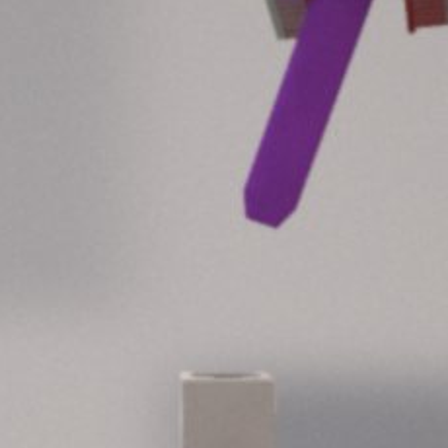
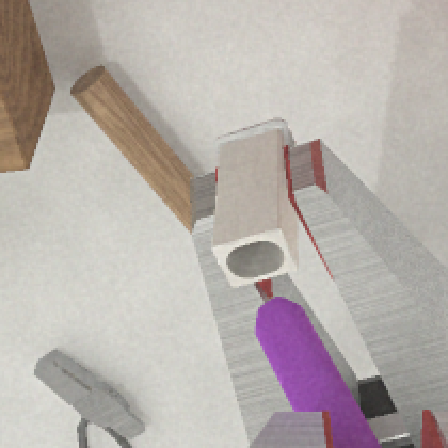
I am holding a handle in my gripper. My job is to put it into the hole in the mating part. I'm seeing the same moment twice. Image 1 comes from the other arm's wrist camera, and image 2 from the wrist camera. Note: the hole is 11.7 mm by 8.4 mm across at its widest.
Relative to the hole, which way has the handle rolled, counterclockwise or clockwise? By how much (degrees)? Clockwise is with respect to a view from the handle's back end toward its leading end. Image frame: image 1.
counterclockwise, 5°

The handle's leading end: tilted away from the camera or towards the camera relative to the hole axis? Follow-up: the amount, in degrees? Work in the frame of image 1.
away, 6°

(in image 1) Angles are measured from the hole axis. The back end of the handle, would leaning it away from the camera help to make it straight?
Yes

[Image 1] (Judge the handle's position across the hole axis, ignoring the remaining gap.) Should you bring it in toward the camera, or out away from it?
In toward the camera

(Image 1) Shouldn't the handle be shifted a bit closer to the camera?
Yes

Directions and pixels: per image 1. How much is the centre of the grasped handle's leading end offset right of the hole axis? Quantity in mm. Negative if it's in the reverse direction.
5.5
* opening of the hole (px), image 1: [225, 374]
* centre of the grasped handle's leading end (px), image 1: [261, 223]
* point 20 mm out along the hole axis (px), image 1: [226, 248]
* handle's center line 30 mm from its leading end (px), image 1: [326, 43]
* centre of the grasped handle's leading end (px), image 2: [271, 307]
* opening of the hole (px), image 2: [255, 259]
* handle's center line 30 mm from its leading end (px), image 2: [338, 433]
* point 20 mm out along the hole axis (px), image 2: [253, 329]
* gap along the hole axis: 24.4 mm
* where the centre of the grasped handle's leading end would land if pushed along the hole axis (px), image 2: [272, 221]
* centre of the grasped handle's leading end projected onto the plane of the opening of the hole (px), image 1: [259, 370]

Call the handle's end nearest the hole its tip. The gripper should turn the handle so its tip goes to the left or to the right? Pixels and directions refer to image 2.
So the tip goes to the right.

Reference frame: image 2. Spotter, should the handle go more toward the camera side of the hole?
No
